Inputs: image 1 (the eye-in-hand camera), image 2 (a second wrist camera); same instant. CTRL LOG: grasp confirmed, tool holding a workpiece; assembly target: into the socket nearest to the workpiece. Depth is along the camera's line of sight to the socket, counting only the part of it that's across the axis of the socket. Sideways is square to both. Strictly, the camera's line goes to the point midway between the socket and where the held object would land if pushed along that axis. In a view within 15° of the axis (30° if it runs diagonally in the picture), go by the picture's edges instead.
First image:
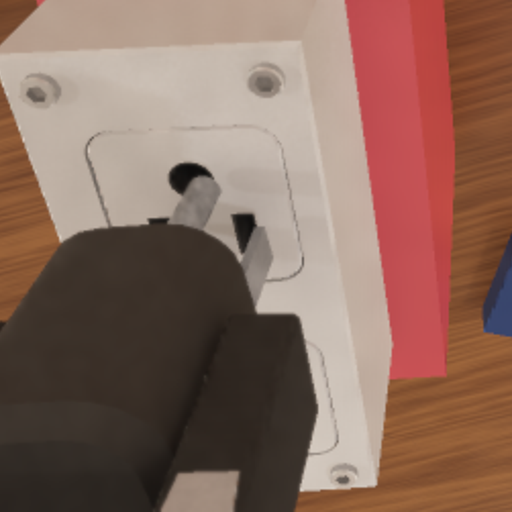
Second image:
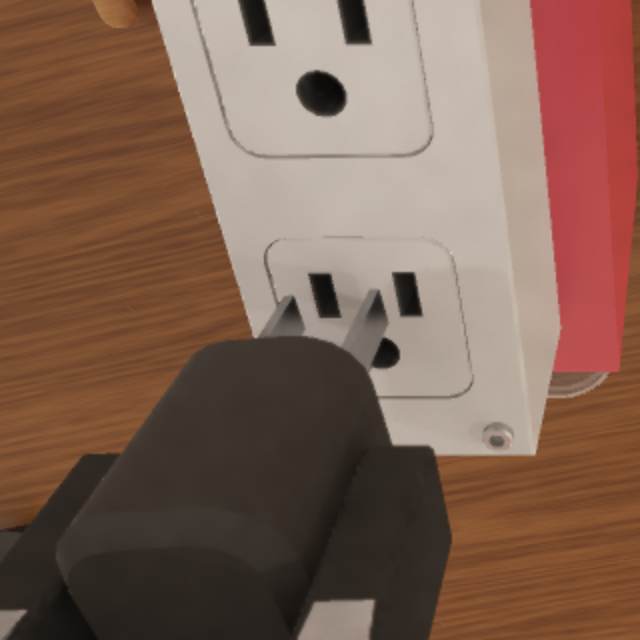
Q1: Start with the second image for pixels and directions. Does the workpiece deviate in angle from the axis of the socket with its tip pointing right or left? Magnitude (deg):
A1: left, 2.2 degrees
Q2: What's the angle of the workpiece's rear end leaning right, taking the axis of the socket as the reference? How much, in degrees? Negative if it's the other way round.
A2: 2.2
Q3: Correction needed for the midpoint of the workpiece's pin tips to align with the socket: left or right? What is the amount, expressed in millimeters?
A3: right, 3 mm
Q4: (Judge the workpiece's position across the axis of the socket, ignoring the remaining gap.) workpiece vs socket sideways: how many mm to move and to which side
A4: 3 mm, right
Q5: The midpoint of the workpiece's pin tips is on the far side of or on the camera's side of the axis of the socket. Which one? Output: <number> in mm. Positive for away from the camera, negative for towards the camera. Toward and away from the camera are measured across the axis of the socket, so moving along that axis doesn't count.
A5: 2
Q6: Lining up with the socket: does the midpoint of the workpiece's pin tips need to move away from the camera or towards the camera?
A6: towards
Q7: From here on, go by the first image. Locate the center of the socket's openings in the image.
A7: (199, 210)
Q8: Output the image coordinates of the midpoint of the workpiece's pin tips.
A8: (215, 218)
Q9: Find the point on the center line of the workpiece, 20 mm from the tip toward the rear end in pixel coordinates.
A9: (167, 321)
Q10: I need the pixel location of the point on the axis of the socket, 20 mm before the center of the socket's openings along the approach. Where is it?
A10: (155, 311)
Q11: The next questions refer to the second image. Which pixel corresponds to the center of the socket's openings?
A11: (372, 322)
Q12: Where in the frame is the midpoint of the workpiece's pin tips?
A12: (346, 334)
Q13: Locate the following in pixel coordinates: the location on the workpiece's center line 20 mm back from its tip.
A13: (297, 434)
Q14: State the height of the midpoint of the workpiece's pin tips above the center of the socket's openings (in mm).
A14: 2 mm
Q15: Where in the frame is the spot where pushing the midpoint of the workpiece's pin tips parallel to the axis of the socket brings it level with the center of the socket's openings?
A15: (352, 324)
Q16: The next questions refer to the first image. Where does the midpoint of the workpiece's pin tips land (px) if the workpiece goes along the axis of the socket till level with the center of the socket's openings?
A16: (220, 207)
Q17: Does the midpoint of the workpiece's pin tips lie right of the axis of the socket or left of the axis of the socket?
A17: right
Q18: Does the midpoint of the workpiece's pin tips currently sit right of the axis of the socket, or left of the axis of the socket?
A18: right
